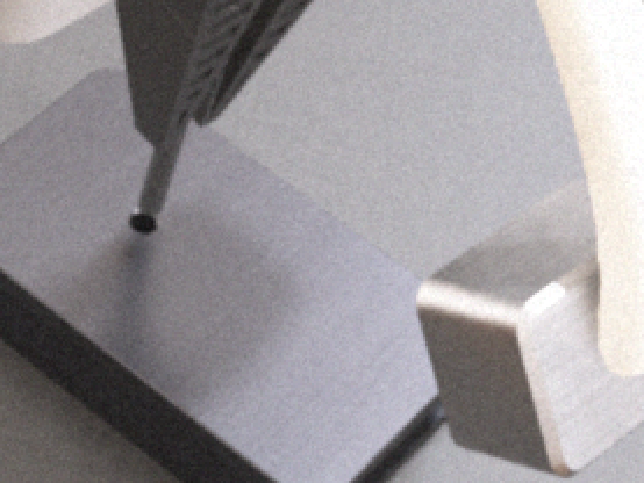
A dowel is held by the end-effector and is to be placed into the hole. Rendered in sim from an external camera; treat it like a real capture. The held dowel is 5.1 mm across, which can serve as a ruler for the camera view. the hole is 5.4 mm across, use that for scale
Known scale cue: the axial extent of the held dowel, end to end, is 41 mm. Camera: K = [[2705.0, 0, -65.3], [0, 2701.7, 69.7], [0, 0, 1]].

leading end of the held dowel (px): (150, 204)
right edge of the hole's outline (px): (157, 224)
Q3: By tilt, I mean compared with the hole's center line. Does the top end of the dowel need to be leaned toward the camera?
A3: No
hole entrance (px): (143, 221)
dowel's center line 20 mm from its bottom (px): (166, 153)
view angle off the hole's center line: 39.7°
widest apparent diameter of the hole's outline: 28 px
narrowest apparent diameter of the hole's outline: 21 px
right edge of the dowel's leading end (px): (163, 207)
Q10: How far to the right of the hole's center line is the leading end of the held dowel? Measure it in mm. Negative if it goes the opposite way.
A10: 0.6
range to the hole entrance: 53.4 cm
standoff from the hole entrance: 5.9 mm
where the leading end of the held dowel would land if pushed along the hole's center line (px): (146, 223)
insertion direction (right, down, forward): [-0.10, 0.66, 0.74]
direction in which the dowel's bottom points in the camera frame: [-0.08, 0.52, 0.85]
